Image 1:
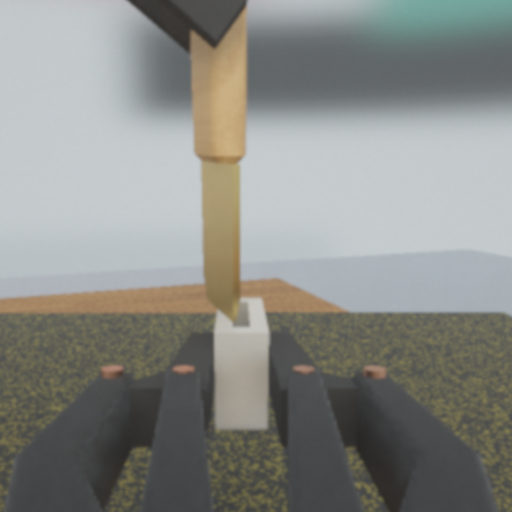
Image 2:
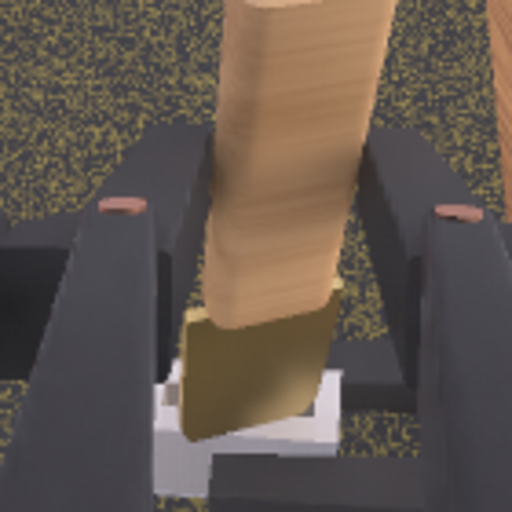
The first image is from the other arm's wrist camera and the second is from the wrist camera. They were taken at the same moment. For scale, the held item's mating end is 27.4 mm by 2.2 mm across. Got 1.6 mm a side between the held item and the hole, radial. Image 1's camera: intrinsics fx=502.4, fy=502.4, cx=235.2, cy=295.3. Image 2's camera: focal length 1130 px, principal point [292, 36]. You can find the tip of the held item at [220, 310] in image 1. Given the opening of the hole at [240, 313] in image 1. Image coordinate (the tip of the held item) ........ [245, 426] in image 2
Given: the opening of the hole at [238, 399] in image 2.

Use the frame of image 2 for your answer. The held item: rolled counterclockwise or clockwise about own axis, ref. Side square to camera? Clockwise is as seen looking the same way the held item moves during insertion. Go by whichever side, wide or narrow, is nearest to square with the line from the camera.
Counterclockwise
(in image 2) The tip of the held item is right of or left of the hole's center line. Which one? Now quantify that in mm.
1 mm right
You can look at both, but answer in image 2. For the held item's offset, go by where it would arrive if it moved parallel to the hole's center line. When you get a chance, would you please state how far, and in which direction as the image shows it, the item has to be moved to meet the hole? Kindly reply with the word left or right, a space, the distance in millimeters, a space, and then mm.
left 1 mm
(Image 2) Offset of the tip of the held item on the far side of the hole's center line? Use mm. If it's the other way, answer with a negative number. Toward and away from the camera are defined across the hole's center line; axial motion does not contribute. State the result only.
-7
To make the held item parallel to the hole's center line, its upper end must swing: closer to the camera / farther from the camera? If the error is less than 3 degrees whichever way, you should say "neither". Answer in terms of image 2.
neither
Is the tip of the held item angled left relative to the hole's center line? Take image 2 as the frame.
Yes
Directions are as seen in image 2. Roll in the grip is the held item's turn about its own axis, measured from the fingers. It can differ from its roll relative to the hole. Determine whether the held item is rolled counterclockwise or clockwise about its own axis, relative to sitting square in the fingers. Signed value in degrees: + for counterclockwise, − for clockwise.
18
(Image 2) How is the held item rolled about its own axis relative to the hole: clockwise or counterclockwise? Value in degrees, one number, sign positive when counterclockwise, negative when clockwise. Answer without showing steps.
22
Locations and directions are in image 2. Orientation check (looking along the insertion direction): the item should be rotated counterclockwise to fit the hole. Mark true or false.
False
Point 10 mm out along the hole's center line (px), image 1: [241, 283]
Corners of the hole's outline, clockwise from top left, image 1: [232, 301], [248, 301], [250, 327], [232, 327]
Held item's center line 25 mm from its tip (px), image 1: [219, 232]
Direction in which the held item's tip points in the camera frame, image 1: [0.00, 0.95, 0.31]
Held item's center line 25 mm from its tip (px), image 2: [255, 361]
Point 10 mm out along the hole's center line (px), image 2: [238, 373]
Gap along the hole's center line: 2 mm
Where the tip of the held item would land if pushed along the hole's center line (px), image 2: [246, 430]
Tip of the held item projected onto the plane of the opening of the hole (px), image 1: [220, 315]
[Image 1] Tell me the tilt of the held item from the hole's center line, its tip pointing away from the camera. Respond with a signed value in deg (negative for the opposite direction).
4
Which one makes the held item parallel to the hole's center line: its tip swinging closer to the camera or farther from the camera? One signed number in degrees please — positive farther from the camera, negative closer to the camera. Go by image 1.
-4
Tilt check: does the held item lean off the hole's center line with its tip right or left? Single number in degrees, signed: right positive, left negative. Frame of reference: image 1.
0
